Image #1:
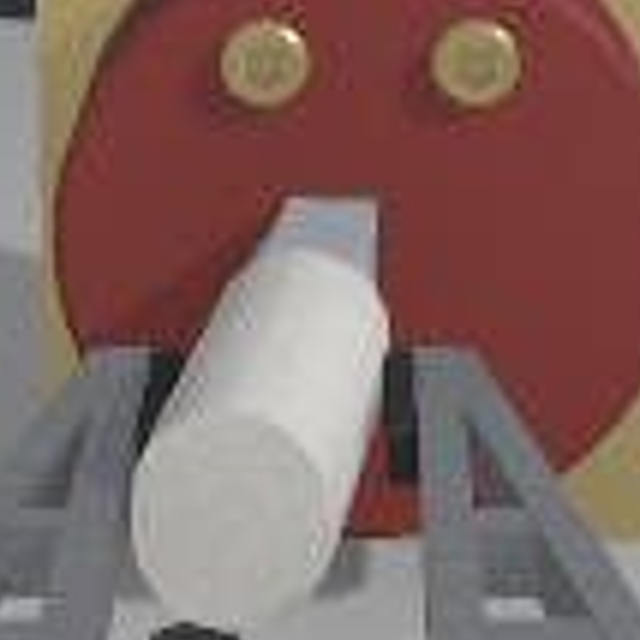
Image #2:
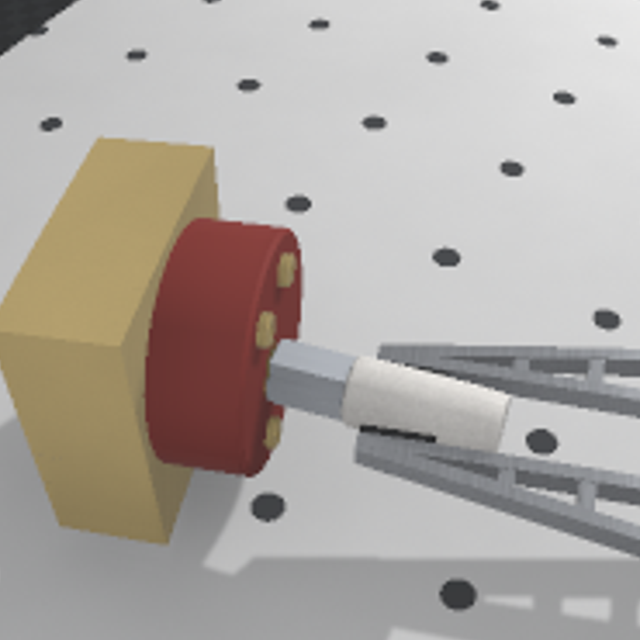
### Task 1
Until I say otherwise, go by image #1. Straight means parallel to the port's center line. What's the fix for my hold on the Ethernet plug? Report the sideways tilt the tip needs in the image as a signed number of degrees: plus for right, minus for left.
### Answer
-7.8°
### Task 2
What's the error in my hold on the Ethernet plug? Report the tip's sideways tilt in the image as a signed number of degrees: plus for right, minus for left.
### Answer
7.8°
